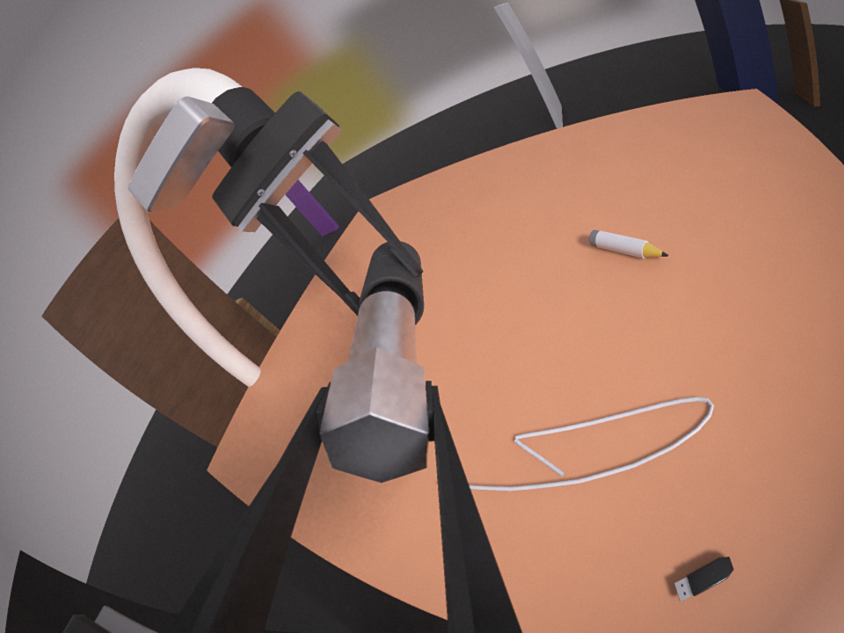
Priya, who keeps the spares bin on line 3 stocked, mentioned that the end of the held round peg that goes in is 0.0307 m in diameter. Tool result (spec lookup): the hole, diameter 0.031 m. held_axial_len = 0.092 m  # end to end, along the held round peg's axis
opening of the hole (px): (391, 306)
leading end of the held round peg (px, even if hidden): (386, 314)
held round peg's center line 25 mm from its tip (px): (384, 341)
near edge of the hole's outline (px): (394, 282)
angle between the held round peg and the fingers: 14.3°
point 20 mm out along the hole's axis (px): (389, 325)
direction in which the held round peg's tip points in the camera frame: [-0.04, -0.52, 0.86]
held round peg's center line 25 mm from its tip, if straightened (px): (383, 340)
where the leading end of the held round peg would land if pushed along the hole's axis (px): (387, 305)
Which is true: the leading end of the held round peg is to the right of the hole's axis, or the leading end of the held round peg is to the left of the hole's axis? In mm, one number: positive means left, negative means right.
2.2
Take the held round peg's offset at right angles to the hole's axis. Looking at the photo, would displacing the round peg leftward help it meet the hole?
No
